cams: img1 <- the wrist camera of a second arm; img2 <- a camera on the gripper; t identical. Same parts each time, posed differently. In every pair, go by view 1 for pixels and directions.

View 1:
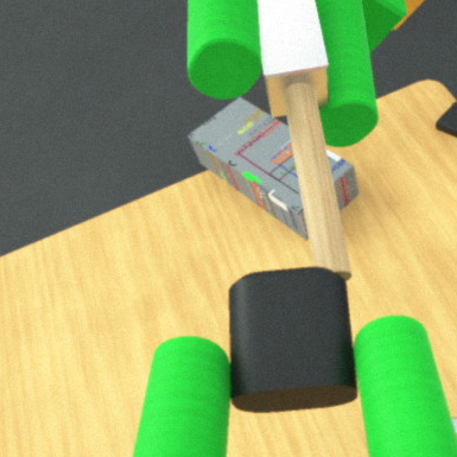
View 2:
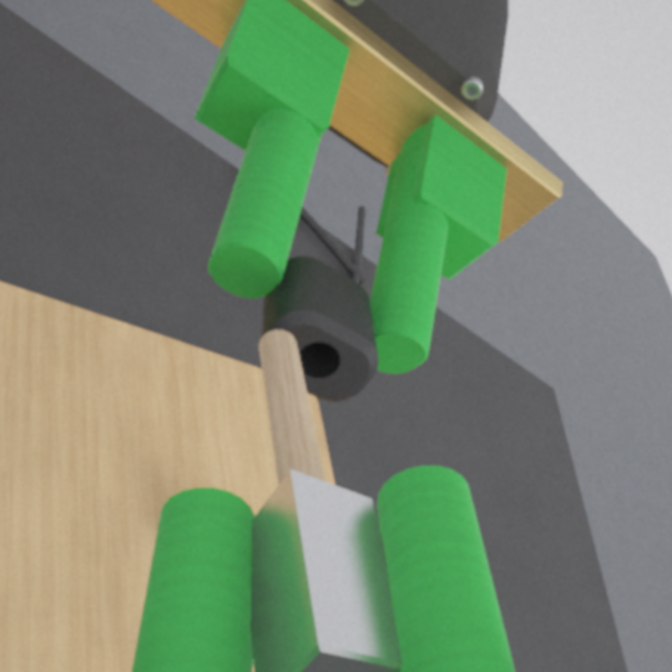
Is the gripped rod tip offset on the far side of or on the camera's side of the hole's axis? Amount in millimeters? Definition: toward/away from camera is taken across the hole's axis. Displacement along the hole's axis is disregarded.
far side, 0.9 mm
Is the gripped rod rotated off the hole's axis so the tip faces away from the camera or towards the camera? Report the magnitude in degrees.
away, 3.7°
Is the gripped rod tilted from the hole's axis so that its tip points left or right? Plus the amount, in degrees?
right, 5.1°

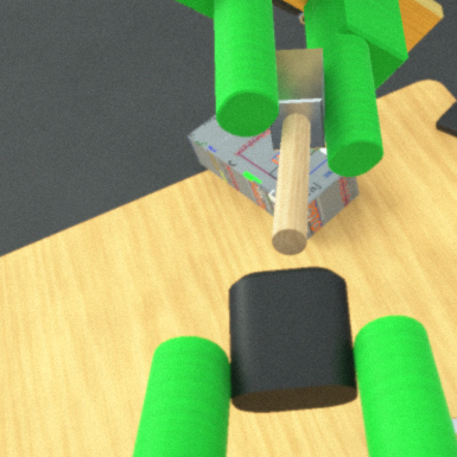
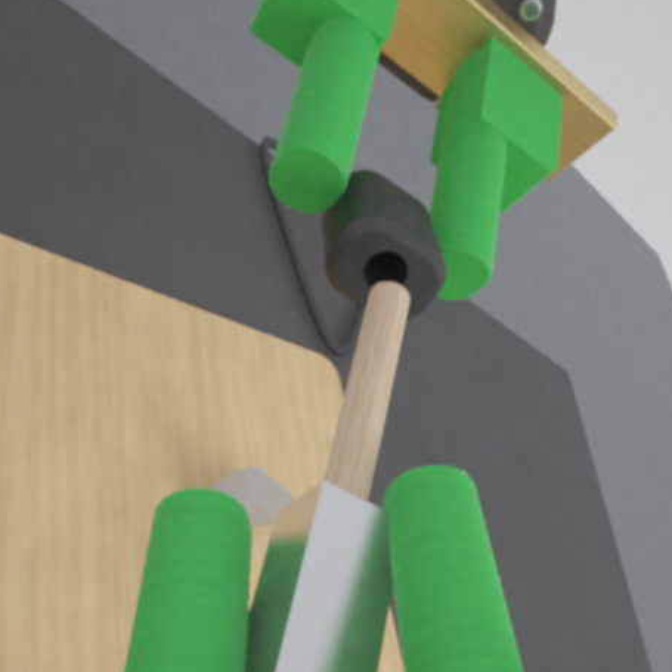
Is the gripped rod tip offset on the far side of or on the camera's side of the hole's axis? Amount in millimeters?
far side, 0.1 mm
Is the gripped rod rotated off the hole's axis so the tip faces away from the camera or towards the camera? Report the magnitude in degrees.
towards, 19.9°
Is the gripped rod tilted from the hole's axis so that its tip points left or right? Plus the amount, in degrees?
left, 5.0°

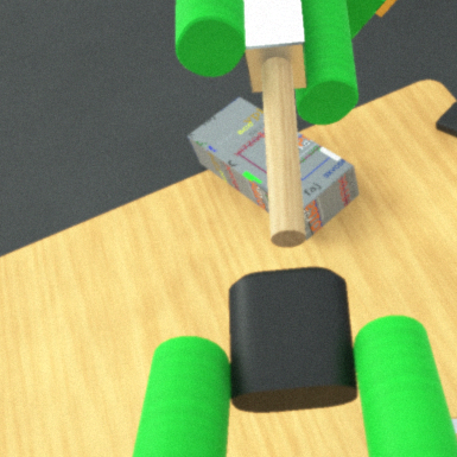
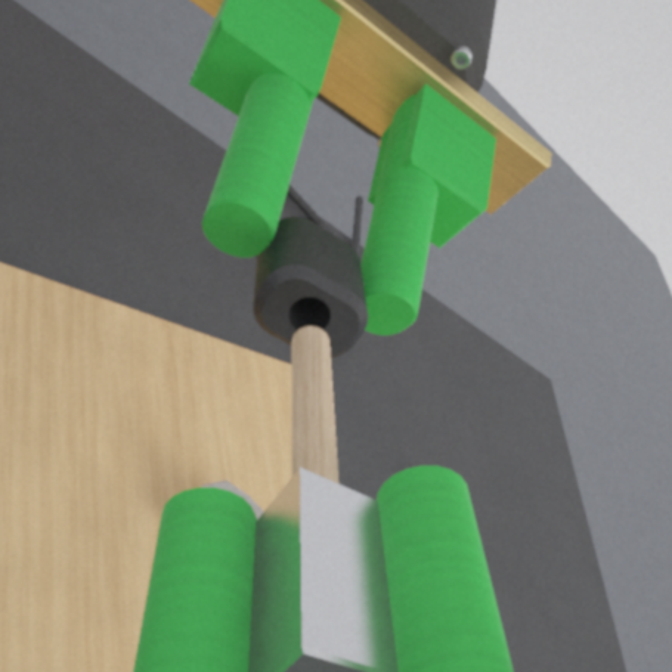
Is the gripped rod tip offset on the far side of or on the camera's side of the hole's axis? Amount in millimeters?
0.0 mm
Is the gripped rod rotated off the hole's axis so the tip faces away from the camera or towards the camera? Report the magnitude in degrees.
0.0°
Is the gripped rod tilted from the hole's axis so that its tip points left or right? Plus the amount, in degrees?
0.0°
